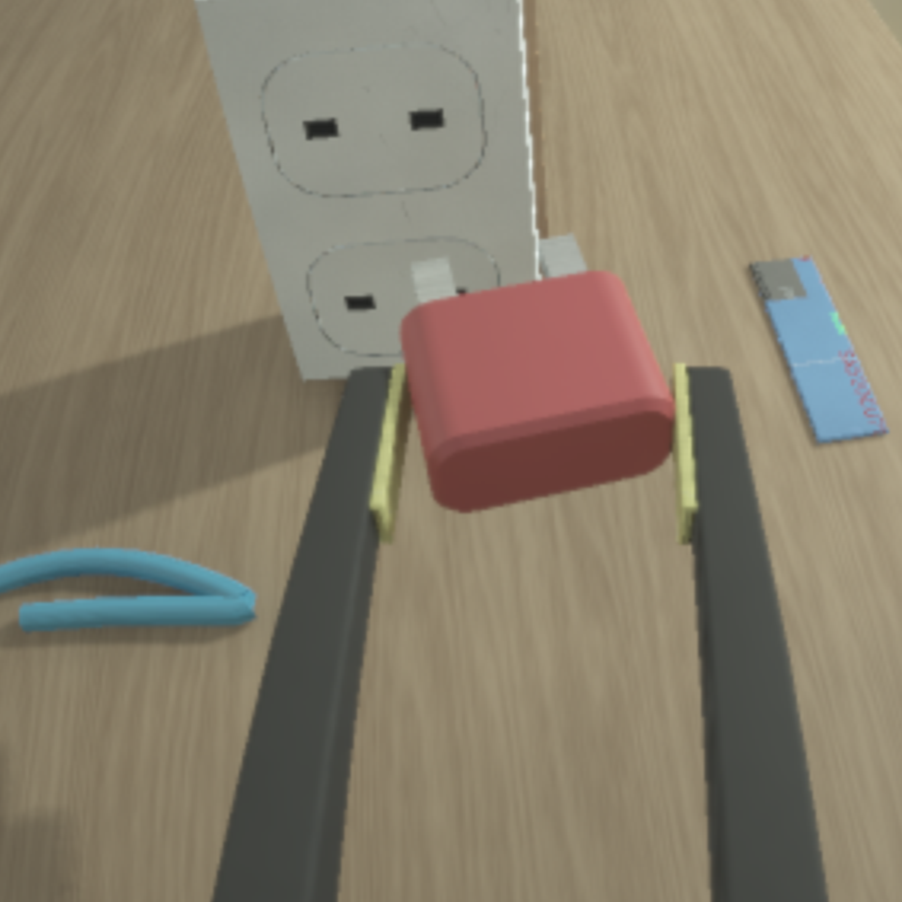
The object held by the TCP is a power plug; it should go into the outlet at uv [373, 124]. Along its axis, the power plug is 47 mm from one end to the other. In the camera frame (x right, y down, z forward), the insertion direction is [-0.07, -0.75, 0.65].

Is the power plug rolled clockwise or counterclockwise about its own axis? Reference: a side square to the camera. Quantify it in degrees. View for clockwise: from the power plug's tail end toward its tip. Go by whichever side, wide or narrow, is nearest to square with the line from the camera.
9 deg clockwise

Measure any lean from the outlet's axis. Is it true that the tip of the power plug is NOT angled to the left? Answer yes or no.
no
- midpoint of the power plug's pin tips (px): (492, 255)
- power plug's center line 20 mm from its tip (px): (517, 334)
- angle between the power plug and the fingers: 15 deg
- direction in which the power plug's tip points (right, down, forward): [-0.26, -0.73, 0.63]
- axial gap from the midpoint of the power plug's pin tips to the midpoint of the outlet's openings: 43.0 mm
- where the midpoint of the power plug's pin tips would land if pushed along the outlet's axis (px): (493, 119)
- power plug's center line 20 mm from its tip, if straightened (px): (492, 337)
